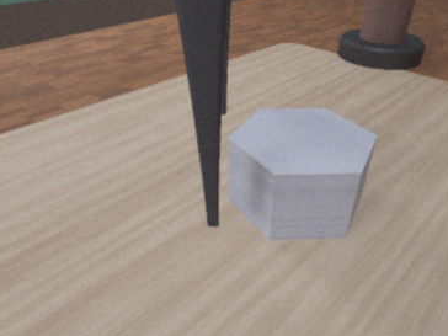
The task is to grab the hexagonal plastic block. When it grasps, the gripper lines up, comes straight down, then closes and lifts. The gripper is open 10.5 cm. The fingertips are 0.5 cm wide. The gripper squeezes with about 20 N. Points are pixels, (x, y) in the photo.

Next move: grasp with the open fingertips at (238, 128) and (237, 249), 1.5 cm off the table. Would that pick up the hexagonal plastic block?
No
